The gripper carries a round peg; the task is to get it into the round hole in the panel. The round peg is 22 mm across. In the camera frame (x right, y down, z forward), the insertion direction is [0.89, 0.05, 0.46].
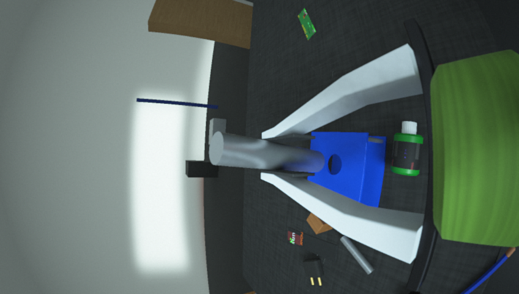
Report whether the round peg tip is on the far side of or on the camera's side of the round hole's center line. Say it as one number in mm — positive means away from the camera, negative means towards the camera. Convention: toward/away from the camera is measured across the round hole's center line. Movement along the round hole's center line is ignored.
+1.4
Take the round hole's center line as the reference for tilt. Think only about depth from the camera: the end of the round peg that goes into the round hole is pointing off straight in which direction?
Away from the camera
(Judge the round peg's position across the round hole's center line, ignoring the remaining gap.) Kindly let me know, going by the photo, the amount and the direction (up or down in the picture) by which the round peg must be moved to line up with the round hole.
Down, 3.3 mm
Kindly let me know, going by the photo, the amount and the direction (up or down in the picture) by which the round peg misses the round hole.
Up, 3.3 mm
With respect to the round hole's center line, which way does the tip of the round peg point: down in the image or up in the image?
down
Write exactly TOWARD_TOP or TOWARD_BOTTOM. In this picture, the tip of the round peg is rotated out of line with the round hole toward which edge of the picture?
TOWARD_BOTTOM
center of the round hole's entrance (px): (333, 164)
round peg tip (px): (315, 161)
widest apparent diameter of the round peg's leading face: 21 px
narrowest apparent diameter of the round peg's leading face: 17 px
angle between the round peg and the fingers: 79°
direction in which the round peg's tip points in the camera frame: [0.79, 0.13, 0.61]
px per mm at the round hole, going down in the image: 0.9
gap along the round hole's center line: 26.9 mm
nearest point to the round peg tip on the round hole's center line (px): (316, 164)
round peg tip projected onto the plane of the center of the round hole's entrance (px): (332, 161)
